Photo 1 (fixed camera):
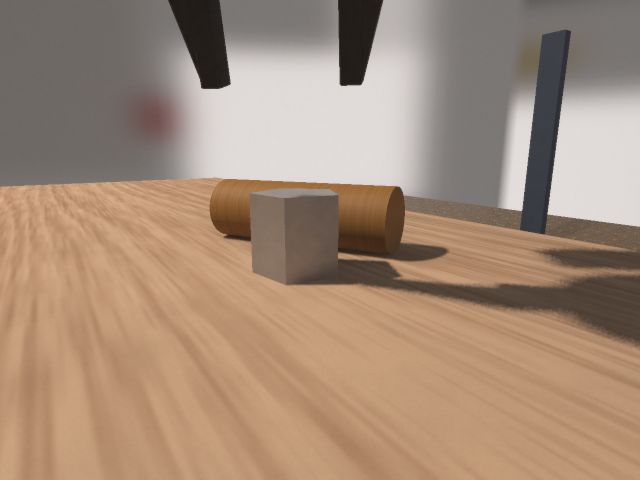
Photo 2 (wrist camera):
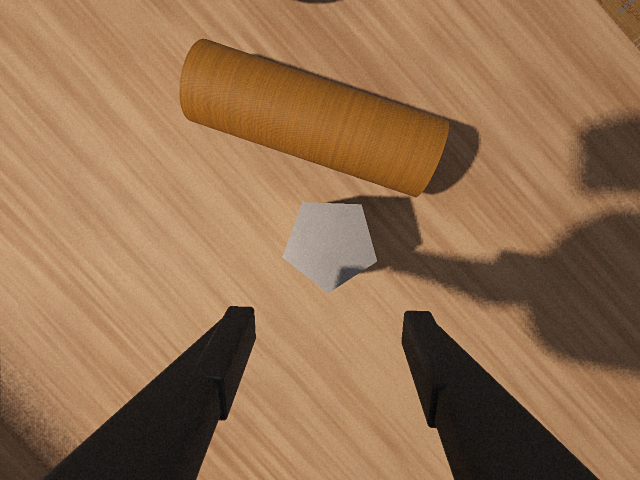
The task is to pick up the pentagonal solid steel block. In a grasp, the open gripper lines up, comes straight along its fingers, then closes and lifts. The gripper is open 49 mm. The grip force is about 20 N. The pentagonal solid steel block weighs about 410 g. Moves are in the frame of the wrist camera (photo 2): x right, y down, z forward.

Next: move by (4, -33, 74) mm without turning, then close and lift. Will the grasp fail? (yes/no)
no

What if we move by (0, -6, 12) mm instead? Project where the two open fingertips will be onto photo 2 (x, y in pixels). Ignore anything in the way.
(261, 298) and (394, 301)

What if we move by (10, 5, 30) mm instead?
(292, 317) and (408, 320)

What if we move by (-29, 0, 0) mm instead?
(169, 323) and (315, 327)

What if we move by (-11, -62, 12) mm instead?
(231, 147) and (363, 149)

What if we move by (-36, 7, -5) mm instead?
(142, 347) and (294, 351)

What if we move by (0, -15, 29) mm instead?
(268, 270) and (385, 272)

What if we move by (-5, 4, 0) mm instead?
(241, 335) and (387, 339)

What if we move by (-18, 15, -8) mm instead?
(193, 377) and (350, 382)
